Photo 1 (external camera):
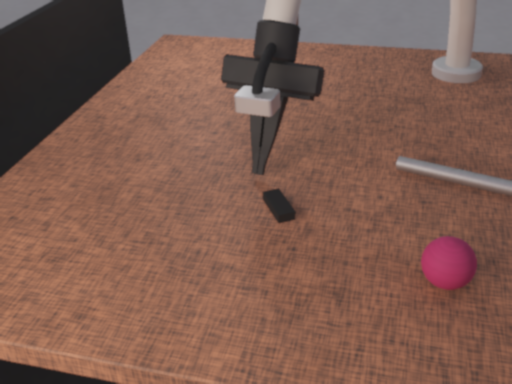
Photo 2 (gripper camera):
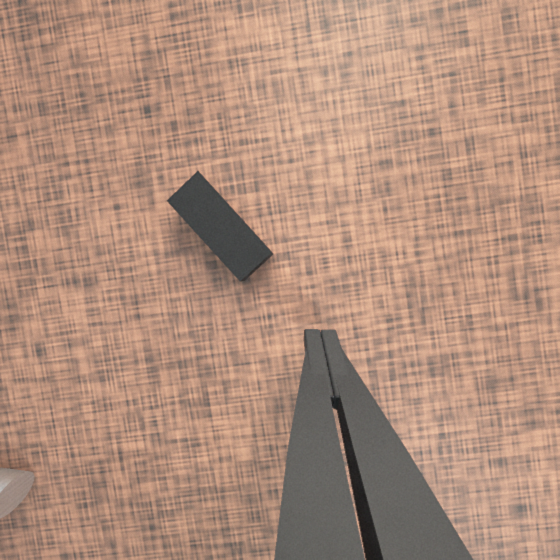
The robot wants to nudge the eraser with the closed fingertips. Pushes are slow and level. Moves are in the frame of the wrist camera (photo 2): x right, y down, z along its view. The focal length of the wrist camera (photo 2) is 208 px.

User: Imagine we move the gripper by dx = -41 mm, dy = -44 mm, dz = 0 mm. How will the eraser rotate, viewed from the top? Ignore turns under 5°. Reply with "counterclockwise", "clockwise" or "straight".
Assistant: straight

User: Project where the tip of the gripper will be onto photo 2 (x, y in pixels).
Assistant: (245, 254)
